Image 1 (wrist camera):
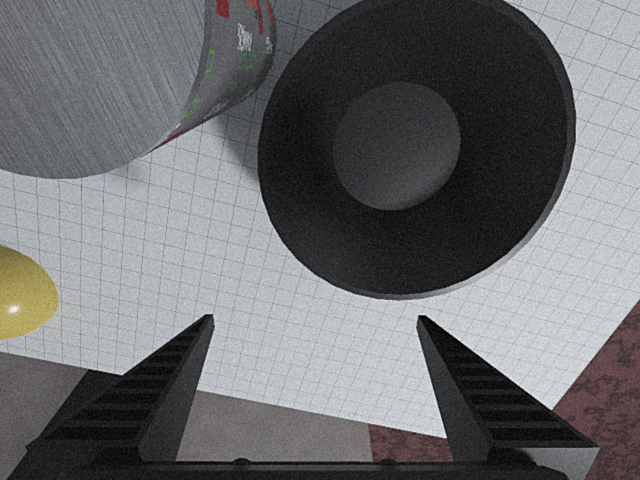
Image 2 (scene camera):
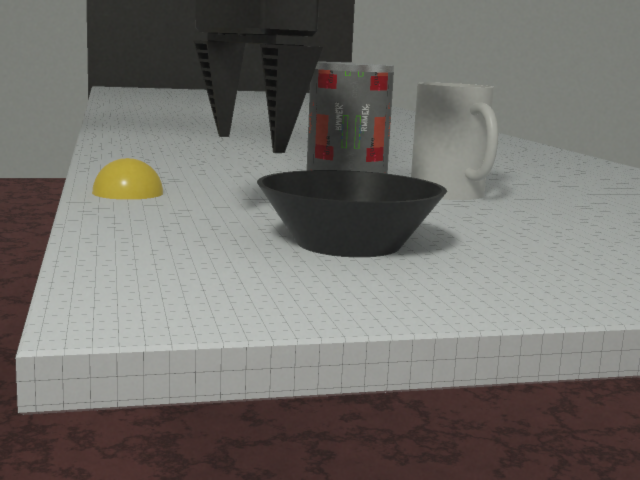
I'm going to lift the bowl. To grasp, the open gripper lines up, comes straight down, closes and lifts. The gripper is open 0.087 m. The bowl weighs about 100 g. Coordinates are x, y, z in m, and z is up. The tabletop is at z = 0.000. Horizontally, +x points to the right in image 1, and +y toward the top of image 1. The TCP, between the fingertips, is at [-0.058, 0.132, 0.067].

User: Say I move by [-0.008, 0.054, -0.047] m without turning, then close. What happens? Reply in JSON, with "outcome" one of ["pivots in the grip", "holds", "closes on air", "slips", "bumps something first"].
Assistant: {"outcome": "pivots in the grip"}

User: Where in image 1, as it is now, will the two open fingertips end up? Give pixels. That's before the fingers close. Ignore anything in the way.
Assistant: [206, 167] and [388, 168]

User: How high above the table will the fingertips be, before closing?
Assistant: 0.020 m
